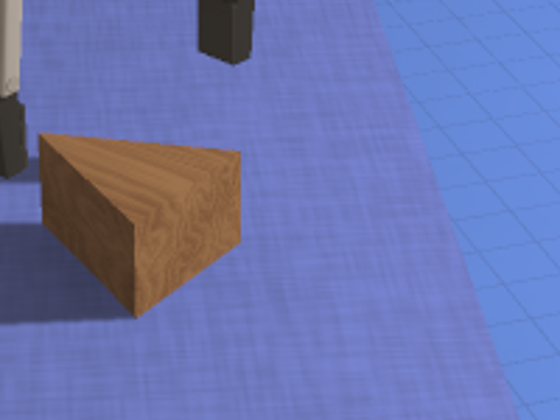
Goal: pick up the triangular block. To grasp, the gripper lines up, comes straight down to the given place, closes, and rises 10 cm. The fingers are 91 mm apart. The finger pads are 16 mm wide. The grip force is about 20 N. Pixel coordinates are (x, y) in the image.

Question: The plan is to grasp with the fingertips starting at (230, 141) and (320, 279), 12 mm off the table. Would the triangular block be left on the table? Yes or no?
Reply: Yes
